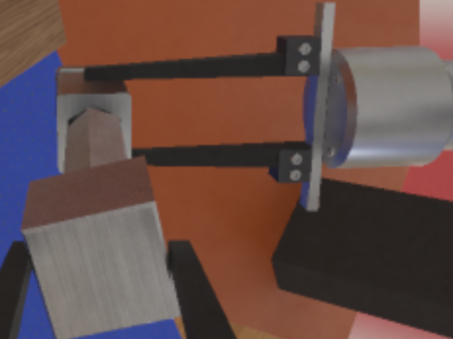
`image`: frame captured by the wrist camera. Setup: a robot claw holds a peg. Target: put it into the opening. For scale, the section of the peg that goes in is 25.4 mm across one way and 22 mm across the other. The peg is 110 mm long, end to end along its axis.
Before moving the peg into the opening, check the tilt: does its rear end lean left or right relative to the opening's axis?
left
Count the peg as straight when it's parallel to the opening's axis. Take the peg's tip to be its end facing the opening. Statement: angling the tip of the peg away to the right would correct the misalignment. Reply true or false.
false
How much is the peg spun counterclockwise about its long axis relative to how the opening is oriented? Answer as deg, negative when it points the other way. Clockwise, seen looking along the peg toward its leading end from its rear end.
+13
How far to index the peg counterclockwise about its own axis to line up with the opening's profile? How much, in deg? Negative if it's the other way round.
-13
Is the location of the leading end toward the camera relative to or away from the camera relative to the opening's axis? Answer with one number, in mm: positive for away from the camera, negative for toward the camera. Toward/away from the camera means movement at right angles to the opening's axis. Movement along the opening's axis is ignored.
-2.5
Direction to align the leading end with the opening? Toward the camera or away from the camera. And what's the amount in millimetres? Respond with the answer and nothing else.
away, 2.5 mm
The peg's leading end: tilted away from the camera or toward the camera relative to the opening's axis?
toward
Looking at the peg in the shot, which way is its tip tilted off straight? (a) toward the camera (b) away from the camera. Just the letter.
a
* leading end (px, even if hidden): [96, 135]
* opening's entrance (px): [94, 134]
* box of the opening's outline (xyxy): [67, 106, 120, 161]
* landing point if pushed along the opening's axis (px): [95, 128]
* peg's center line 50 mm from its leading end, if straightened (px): [101, 174]
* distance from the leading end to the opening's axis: 2.6 mm
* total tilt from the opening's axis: 4°
